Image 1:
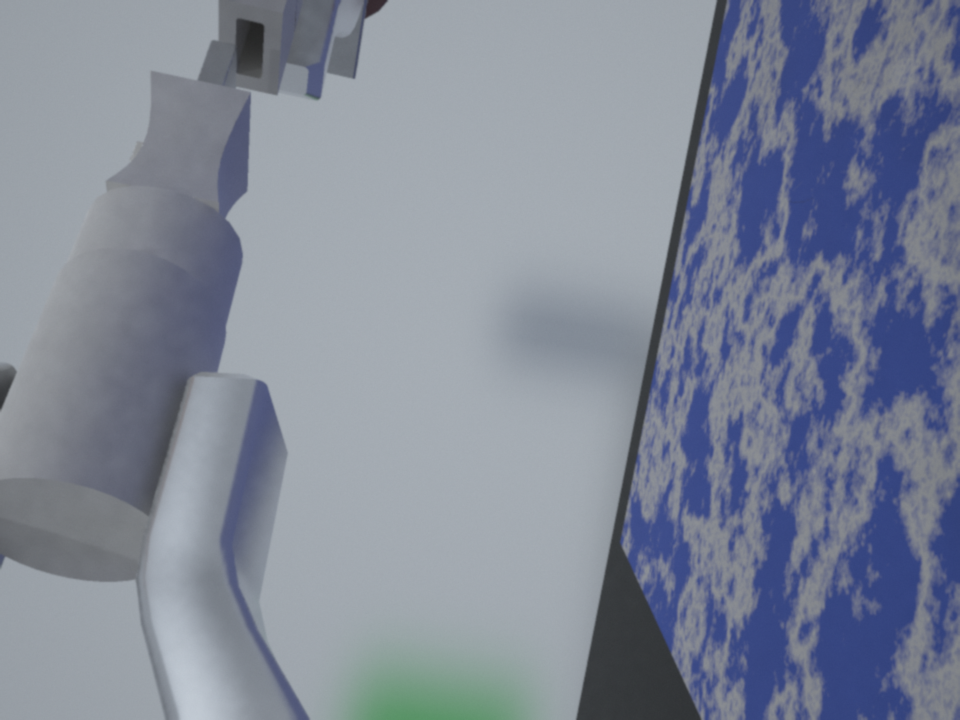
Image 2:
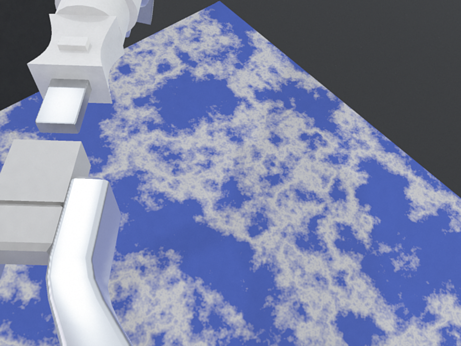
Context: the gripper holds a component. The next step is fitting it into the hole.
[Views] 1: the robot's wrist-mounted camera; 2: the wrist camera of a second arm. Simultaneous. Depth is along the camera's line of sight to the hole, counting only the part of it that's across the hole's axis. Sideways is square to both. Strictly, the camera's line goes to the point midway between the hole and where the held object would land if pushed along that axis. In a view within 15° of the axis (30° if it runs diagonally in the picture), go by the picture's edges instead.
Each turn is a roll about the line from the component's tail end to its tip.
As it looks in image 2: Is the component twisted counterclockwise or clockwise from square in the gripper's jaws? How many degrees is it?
Counterclockwise, 12.2°
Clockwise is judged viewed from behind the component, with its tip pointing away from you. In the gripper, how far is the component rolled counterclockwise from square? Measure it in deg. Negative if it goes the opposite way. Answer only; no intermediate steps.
-12.2
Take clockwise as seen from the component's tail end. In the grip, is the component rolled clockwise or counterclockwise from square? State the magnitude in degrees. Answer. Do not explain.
Clockwise, 12.2°
